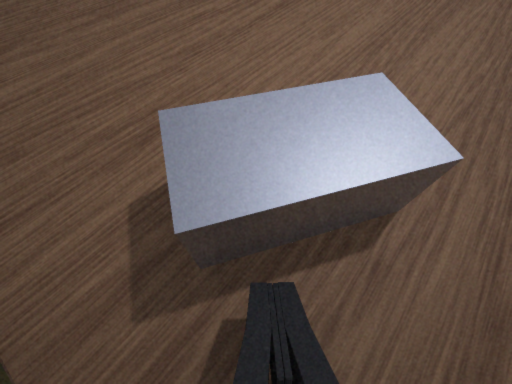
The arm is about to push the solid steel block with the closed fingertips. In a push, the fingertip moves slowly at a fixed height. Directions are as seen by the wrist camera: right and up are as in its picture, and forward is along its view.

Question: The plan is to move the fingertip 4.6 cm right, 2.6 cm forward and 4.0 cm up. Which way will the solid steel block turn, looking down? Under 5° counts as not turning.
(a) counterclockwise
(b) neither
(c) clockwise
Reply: a

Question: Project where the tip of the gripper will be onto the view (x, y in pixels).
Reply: (354, 203)
